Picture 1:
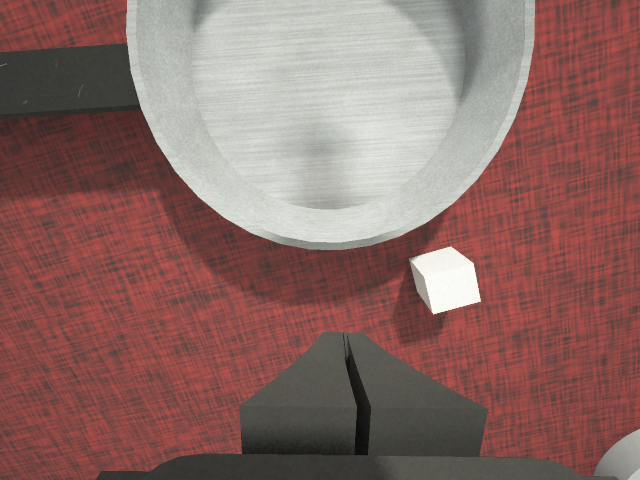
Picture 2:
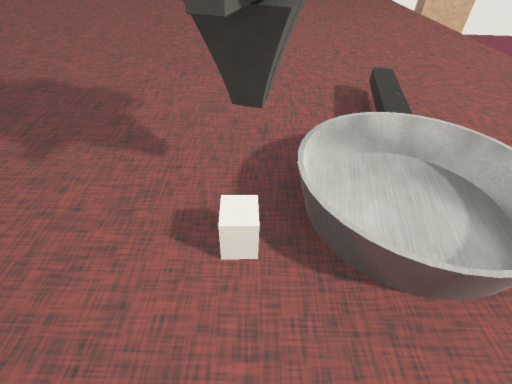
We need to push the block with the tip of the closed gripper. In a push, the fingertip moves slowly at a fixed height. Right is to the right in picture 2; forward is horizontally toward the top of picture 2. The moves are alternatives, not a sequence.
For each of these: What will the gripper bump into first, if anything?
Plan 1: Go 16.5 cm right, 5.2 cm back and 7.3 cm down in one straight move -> The pan
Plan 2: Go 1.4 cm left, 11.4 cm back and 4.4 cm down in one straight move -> Nothing
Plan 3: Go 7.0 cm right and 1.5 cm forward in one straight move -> Nothing
